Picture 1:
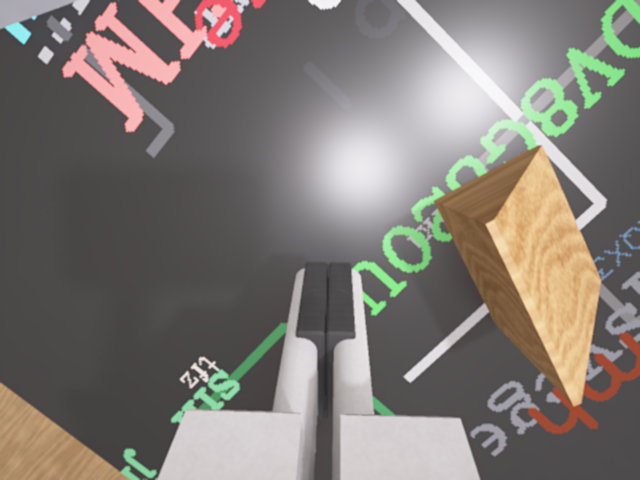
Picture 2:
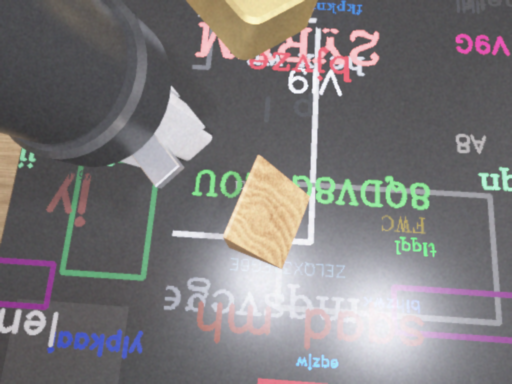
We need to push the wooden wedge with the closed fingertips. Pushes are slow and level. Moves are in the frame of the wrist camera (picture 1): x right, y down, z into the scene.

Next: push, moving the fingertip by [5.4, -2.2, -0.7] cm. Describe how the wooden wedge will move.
It slides, and turns clockwise by about 35° (seen from above).

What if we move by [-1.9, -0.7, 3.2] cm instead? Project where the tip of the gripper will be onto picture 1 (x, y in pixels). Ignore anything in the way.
[274, 268]

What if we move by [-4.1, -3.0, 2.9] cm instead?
[210, 205]

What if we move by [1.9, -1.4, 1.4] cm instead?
[388, 249]

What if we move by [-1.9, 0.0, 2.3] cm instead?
[271, 290]

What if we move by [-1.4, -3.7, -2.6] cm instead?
[263, 149]

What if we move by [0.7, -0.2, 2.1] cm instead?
[347, 285]
